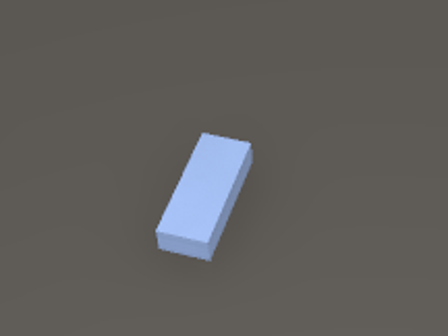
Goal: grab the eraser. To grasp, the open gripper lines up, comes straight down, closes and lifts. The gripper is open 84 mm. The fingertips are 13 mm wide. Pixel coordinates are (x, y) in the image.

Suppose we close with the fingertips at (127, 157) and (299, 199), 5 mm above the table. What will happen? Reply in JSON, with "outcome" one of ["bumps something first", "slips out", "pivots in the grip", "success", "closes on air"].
{"outcome": "success"}
